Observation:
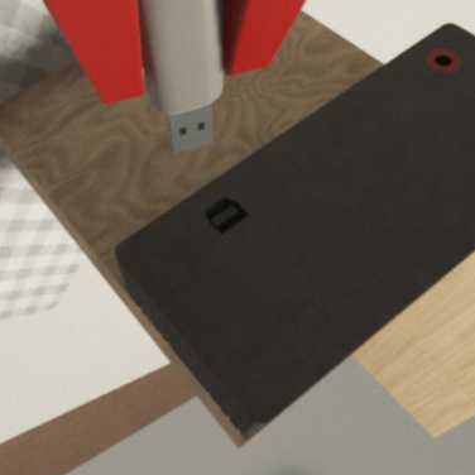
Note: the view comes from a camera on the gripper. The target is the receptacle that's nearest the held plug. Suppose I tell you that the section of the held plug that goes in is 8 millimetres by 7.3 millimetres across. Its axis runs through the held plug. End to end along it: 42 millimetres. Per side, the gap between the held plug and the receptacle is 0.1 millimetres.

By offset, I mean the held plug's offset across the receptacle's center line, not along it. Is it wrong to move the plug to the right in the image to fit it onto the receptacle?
No

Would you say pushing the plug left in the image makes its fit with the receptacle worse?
Yes

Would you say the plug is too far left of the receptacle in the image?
Yes

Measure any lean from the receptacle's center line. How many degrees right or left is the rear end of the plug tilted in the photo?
3° left.

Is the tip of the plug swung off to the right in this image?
Yes.

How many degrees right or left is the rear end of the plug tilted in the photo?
3° left.

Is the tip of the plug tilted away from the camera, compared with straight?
Yes

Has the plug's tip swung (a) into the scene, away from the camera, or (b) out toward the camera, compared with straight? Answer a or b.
a

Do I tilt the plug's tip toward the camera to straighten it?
Yes.

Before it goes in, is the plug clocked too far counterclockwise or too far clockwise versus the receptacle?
clockwise

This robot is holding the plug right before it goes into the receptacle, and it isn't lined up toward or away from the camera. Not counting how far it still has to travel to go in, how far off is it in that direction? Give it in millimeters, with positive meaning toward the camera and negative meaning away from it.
-8.7 mm

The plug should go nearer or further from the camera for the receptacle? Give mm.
Nearer, 8.7 mm.

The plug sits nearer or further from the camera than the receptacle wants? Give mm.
Further, 8.7 mm.
